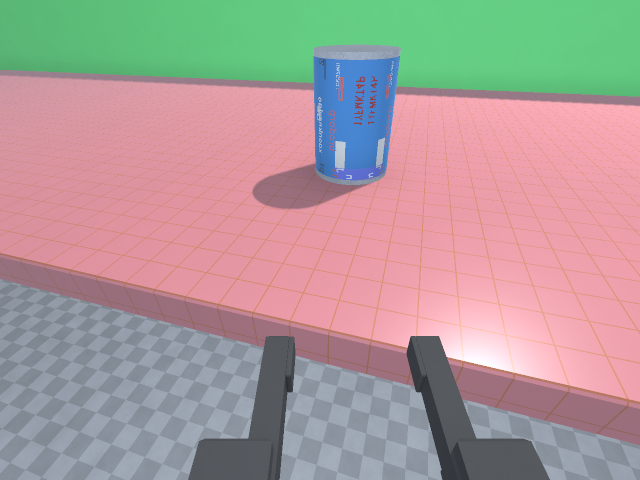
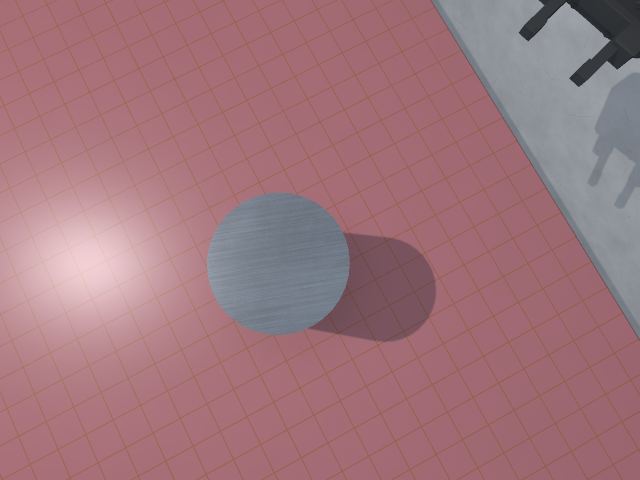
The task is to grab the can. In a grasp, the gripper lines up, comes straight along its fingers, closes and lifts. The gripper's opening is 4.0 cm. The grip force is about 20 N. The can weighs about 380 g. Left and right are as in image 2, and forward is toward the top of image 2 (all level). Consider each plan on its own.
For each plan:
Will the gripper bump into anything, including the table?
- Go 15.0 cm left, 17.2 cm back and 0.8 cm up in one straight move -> Yes
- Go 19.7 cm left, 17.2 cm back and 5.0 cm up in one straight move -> Yes
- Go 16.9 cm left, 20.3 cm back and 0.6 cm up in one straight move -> Yes
